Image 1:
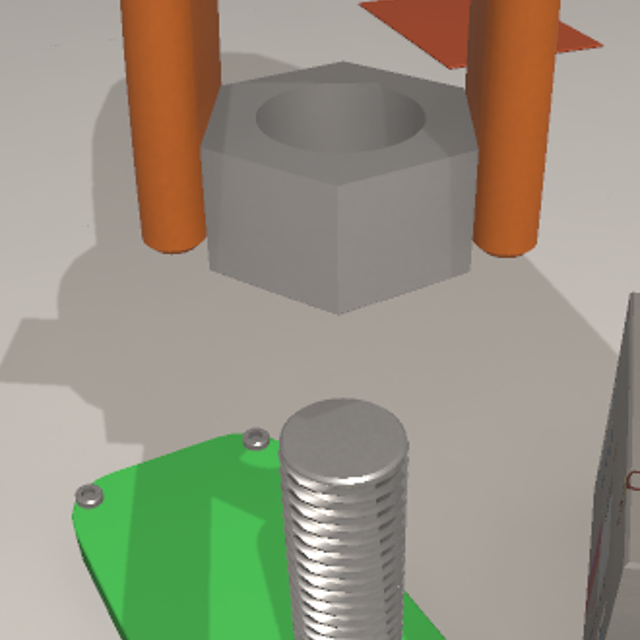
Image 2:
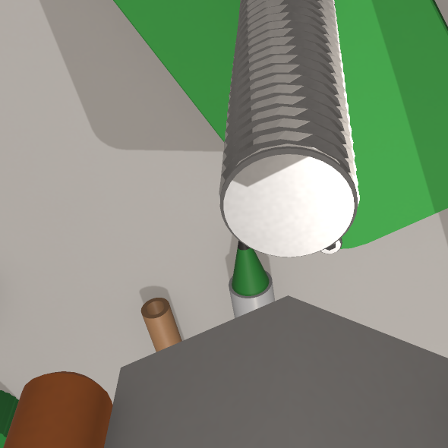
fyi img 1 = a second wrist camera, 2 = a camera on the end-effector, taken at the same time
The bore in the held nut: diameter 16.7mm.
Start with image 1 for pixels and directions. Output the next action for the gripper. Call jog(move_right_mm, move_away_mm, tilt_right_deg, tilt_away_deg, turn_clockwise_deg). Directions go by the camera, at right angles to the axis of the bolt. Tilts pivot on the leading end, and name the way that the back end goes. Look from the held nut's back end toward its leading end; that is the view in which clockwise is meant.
jog(0.0, 0.0, 0, 0, 0)
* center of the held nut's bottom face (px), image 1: (340, 234)
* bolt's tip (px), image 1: (343, 436)
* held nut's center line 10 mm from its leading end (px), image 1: (340, 148)
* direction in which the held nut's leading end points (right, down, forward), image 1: [-0.04, 0.89, 0.45]
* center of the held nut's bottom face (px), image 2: (291, 421)
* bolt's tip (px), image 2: (288, 208)
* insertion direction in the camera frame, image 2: [0.00, -0.63, 0.78]
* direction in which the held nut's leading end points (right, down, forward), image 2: [0.00, -0.63, 0.78]
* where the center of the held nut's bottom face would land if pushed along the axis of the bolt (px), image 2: (289, 208)
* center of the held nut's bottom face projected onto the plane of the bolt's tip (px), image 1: (343, 436)
